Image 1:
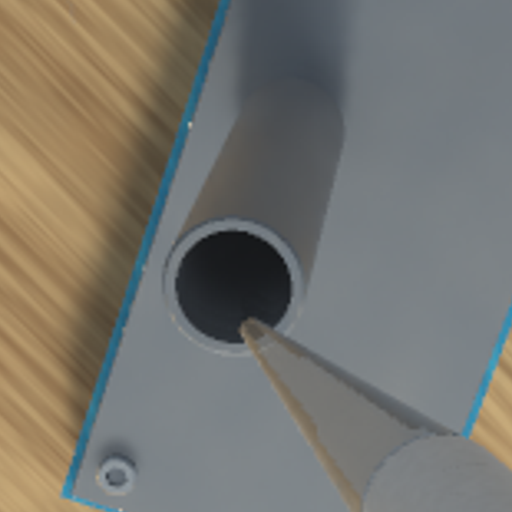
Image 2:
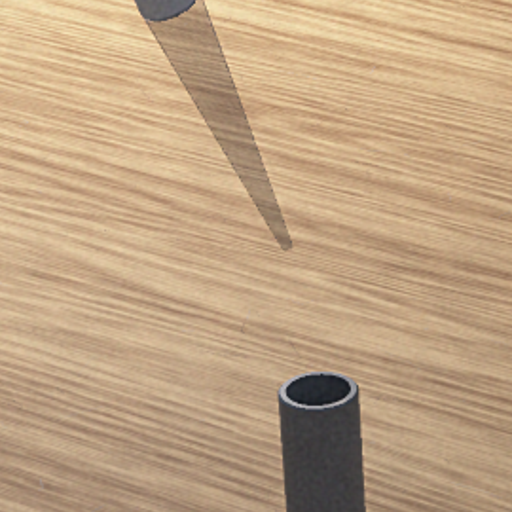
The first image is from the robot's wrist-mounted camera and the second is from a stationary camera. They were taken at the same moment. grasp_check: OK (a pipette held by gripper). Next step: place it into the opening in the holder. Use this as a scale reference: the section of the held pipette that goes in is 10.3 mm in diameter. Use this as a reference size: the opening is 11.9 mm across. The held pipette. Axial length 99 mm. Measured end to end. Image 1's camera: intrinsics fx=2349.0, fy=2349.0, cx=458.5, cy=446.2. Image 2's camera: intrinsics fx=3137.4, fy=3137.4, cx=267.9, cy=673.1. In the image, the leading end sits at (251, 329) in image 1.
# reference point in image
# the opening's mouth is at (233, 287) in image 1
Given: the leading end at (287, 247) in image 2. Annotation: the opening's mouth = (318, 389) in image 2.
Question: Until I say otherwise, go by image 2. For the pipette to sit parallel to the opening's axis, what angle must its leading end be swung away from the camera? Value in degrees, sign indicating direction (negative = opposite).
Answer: -4

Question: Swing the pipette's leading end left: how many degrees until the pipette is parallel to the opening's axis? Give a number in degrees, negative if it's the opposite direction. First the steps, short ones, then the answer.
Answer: Leading end at (287, 247)
30 mm back along its center line: (219, 104)
If it were straight, that would be at (276, 86)
The difference has a component of 58.2 px left
At about 5.93 px/mm, that's 58.2 / 5.93 = 9.8 mm
Its tail end leans asin(9.8 / 30) = 19° that way, so its leading end points right
=> 19

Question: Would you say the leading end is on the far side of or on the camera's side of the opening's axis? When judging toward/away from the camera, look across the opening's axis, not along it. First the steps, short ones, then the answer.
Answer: Image 2: leading end at (287, 247), opening at (318, 389)
Image 1: leading end at (251, 329), opening at (233, 287)
Let g be the gap along the axis, d the offset away from image 2's camera, and s the offset to the right in image 2
s ≈ -3.7 mm
In image 2 it looks 25.0 mm out along the axis: 0.88 g + 0.48 d = 25.0
In image 1 it looks 3.0 mm out along the axis: 0.26 g + 0.95 d + 0.18 s = 3.0
Solving: g = 30.9 mm, d = -4.6 mm
=> camera's side

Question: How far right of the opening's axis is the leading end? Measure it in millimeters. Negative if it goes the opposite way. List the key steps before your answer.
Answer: Leading end at (287, 247), opening at (318, 389)
Gap along the axis ≈ 31.1 mm
Pushed straight in, it lands at (298, 404)
Its miss has a component of 20.8 px left
Scale that way ≈ 5.56 px/mm
Offset = 20.8 / 5.56 = 3.7 mm
=> -3.7
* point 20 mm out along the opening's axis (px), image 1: (214, 340)
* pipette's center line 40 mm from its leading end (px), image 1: (390, 463)
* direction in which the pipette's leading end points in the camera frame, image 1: [-0.33, -0.29, 0.90]
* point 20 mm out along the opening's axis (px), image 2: (311, 290)
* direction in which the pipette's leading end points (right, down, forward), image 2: [0.39, 0.72, 0.57]
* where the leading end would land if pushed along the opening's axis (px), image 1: (277, 248)
